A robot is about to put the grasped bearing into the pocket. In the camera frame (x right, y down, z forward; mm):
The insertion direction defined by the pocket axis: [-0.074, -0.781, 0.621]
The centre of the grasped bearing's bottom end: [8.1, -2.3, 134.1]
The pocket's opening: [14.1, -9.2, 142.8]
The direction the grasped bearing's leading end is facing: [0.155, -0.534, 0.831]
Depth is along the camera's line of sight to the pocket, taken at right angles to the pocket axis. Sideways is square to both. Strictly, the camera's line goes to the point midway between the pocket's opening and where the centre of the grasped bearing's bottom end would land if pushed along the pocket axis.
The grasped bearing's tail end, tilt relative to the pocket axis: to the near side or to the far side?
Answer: Near side
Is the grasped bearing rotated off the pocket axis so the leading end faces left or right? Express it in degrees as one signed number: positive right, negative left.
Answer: 9.6
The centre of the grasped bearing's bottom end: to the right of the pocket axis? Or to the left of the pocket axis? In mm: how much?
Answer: 6.3 mm left
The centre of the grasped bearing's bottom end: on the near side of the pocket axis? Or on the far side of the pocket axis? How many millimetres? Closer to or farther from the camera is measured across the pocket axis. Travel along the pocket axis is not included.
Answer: 3.6 mm to the near side
